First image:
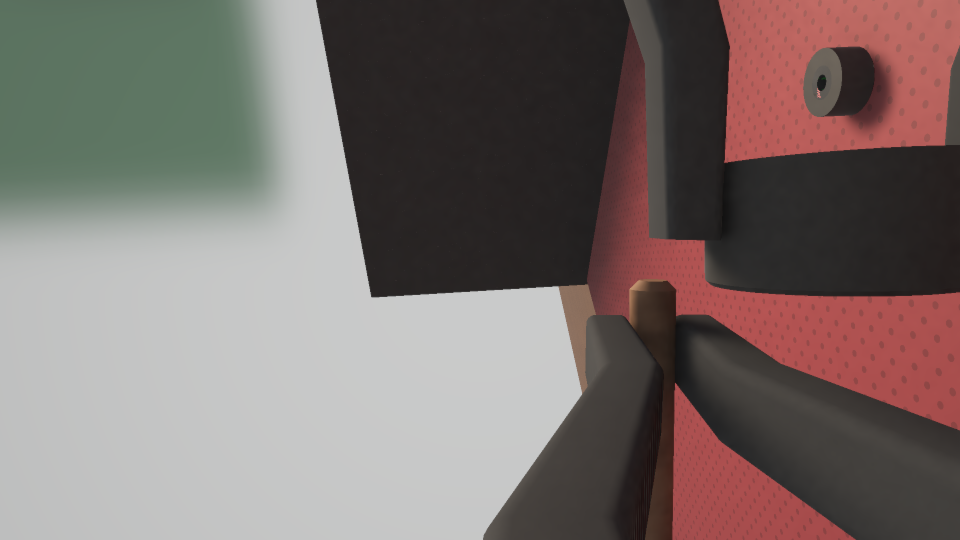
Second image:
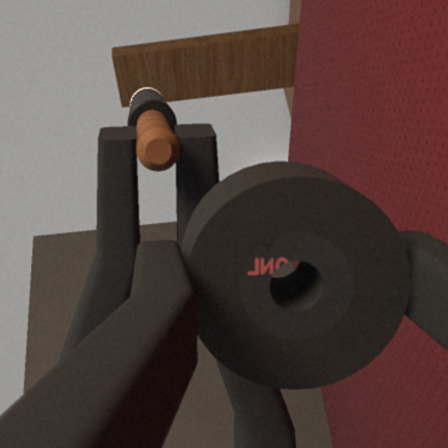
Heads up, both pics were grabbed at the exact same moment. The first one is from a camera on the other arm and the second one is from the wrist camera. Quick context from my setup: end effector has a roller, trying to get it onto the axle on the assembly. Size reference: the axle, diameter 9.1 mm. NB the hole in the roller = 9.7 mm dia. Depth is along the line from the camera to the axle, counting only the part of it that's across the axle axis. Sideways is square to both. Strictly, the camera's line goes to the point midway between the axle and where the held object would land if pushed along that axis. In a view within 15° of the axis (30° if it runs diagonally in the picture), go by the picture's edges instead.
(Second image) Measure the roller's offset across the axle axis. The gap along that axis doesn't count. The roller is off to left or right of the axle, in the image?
Right

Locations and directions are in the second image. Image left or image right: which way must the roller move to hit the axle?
Image left

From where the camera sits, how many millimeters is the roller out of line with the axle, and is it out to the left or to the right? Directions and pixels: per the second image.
25 mm, to the right

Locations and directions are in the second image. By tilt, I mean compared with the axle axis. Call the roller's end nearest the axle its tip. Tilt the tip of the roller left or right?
Left

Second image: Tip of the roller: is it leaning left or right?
Right.

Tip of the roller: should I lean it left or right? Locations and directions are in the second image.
Left.

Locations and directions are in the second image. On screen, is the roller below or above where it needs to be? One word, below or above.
below

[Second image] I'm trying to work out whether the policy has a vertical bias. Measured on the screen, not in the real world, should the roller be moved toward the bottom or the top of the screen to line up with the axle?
Top
